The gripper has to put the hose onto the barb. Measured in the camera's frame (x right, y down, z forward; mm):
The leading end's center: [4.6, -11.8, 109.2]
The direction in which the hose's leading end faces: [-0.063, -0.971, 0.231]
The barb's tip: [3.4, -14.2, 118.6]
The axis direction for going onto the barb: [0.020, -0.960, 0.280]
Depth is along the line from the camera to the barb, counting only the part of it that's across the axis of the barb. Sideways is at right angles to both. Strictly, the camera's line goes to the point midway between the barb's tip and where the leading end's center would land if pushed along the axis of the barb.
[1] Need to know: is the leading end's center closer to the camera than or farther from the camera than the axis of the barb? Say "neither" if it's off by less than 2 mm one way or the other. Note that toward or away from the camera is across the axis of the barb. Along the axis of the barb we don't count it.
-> closer

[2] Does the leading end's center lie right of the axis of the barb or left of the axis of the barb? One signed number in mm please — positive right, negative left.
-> 2

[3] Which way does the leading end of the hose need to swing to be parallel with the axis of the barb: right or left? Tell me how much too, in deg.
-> right, 5 deg

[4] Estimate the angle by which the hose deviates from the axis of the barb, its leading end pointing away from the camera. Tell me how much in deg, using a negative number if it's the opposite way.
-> -3
